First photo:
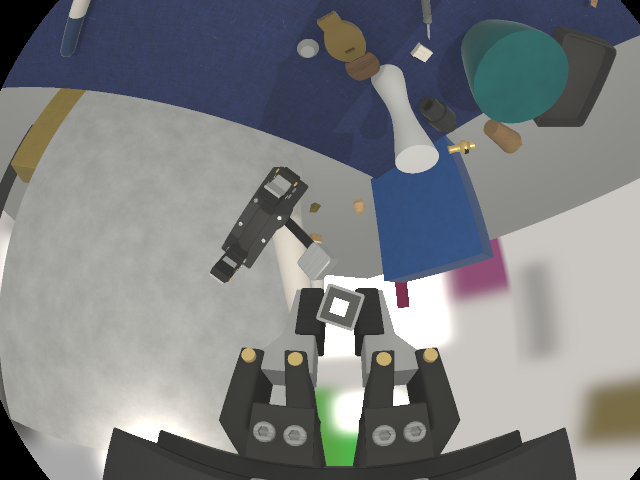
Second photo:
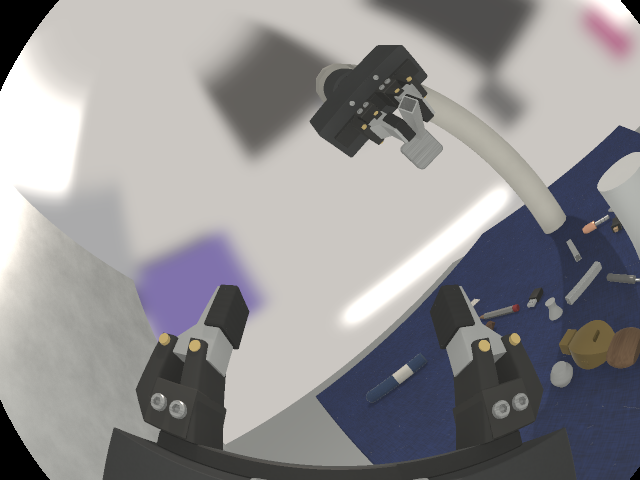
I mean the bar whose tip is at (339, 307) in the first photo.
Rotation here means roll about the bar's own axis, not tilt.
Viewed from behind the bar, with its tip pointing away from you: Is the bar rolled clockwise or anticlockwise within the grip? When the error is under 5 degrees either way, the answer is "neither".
Clockwise

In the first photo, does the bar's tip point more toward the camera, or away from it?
Away
